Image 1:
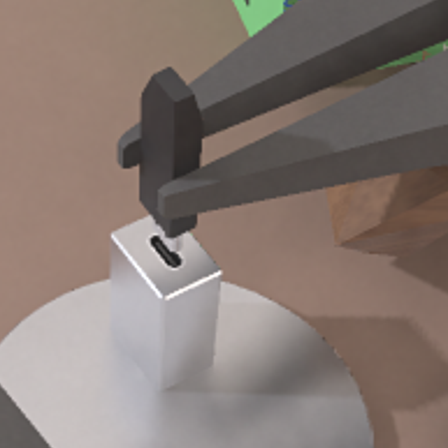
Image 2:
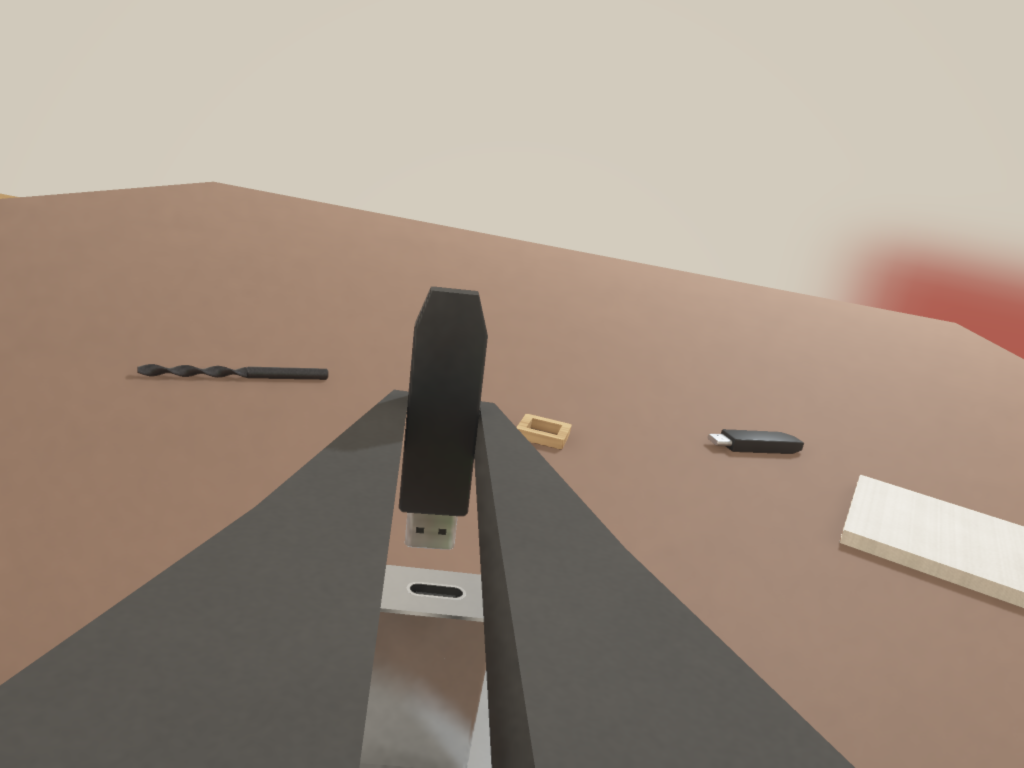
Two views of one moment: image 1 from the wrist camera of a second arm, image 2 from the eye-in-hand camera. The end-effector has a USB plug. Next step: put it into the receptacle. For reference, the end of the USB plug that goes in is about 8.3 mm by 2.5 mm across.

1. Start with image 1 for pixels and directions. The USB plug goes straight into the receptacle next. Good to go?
Not yet. Swing the USB plug's top 4 deg to the far side, pivoting on its lower end. Move the USB plug 3 mm to the far side. Then slide it straight in.
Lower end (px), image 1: (166, 237)
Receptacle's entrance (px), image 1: (165, 251)
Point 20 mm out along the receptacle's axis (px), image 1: (169, 182)
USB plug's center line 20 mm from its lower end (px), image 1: (169, 170)
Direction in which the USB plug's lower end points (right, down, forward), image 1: [0.06, 0.60, 0.80]
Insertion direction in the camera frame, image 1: [0.05, 0.65, 0.76]
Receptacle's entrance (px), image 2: (436, 590)
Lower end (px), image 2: (429, 545)
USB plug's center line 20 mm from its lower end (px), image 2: (440, 433)
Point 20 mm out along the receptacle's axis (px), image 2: (453, 483)
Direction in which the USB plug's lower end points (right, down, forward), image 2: [-0.12, 0.96, 0.27]
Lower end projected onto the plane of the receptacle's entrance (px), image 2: (423, 584)
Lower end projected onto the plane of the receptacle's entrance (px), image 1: (165, 262)
